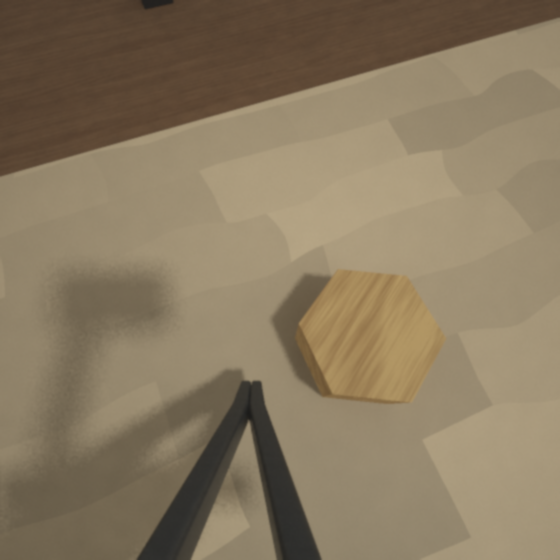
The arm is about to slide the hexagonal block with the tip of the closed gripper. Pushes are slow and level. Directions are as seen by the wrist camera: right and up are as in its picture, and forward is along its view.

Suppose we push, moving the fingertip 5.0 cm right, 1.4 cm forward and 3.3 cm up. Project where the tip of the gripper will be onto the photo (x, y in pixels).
(359, 312)

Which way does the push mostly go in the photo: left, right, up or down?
right

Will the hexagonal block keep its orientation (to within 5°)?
No
